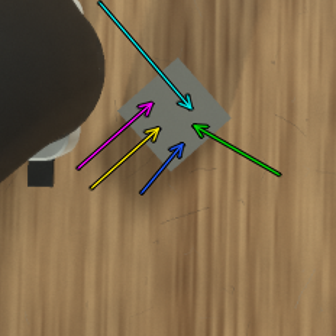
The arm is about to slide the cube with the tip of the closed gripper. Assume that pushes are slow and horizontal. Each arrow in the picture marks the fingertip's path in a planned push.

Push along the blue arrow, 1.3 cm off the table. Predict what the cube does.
It slides, and turns counterclockwise by about 35° (seen from above).
